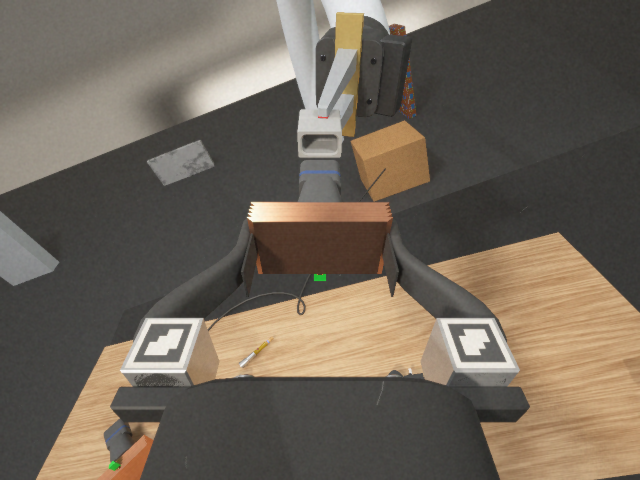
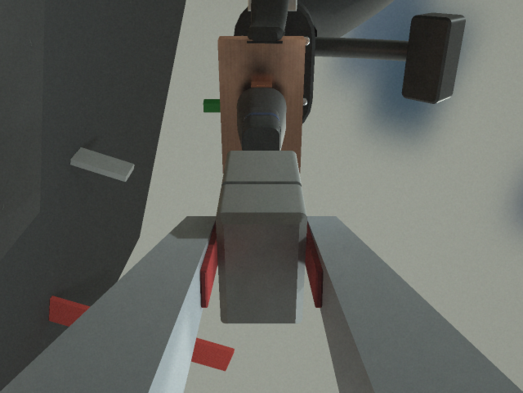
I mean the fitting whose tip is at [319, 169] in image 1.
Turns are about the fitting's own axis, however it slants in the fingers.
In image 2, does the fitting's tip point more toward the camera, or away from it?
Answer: Toward

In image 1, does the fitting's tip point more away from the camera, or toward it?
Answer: Away
